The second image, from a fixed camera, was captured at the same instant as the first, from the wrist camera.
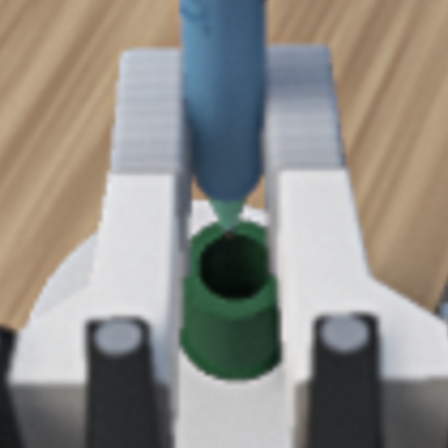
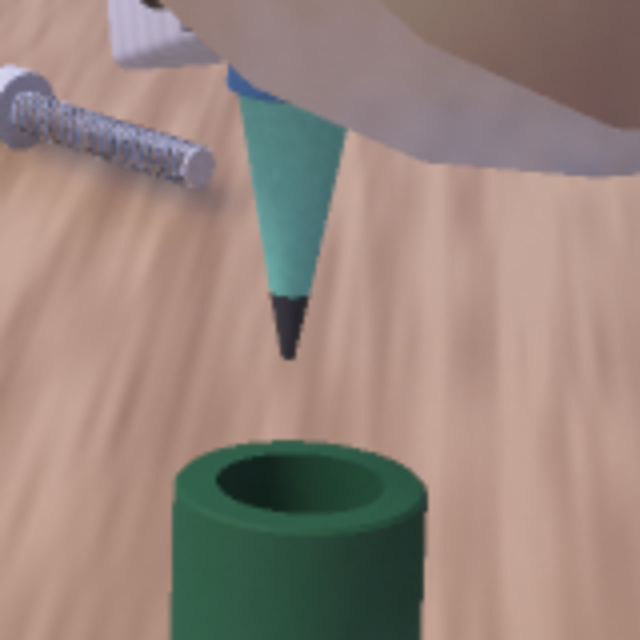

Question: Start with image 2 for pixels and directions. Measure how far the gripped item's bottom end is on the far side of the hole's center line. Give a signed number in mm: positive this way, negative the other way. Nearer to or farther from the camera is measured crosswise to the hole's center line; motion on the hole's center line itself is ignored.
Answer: 1
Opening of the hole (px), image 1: (234, 266)
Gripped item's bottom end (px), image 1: (228, 236)
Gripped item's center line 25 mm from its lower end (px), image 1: (226, 159)
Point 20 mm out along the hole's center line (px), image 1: (234, 213)
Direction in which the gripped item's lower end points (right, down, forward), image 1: [0.07, 0.46, 0.89]
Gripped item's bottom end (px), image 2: (287, 357)
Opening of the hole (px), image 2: (300, 482)
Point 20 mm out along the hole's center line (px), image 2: (308, 235)
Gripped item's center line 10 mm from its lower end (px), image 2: (291, 232)
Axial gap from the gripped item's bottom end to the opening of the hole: 10 mm
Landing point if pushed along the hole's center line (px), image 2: (284, 479)
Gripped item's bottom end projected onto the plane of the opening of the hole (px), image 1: (229, 261)

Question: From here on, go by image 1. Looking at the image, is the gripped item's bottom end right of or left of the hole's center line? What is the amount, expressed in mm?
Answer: 1 mm left
